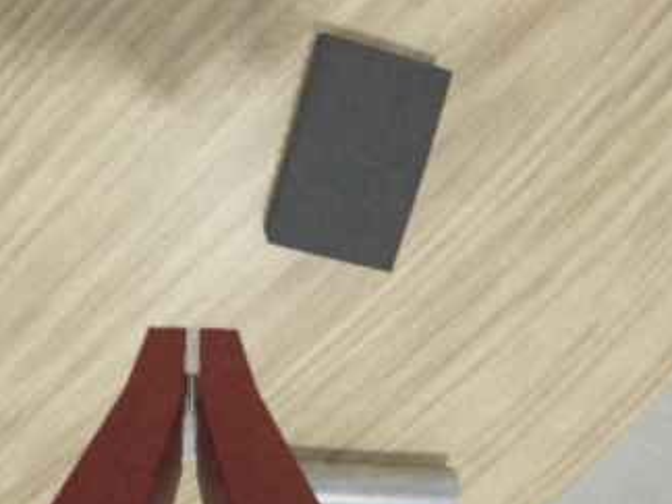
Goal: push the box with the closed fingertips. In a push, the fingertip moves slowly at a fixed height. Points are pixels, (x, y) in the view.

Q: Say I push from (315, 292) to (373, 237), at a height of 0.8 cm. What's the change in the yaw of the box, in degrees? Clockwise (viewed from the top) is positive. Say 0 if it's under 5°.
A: -17
